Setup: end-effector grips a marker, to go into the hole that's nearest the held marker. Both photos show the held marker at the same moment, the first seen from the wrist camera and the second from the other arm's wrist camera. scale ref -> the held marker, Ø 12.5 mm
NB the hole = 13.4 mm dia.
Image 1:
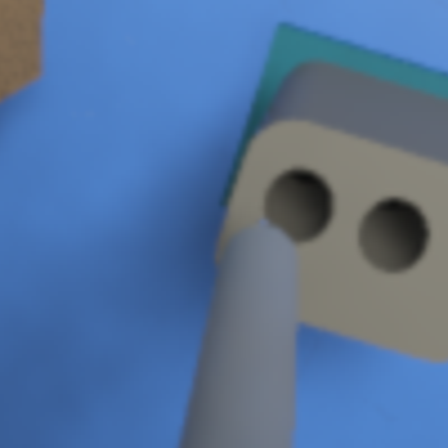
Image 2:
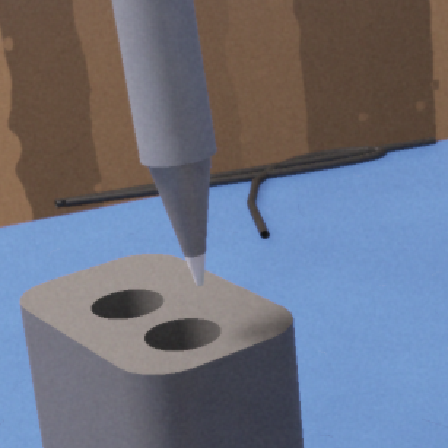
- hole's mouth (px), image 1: x=298, y=205
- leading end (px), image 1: x=264, y=222
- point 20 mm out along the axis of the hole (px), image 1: x=289, y=240
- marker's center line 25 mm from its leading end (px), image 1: x=258, y=271
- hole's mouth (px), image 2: x=182, y=334
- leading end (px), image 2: x=200, y=284
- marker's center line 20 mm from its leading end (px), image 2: x=181, y=171
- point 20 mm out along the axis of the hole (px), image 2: x=170, y=226
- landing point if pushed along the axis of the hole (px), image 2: x=206, y=340
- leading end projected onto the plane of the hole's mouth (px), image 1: x=270, y=205
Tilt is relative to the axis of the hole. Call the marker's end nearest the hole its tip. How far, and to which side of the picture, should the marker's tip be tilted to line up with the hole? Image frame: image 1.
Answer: 4° to the right
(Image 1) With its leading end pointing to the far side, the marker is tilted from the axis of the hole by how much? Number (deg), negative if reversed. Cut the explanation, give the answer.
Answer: +1
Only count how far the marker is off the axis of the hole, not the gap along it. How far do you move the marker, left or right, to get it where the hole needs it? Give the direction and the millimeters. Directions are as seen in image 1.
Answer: 5.2 mm right
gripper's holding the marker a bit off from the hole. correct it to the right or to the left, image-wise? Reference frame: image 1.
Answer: to the right
